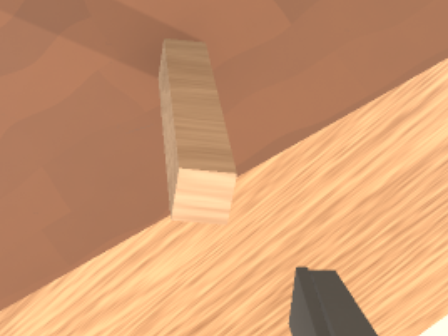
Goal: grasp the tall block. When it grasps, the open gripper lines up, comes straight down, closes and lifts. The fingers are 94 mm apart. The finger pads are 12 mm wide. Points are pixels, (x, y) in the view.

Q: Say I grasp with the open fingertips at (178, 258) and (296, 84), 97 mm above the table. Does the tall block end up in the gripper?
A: No
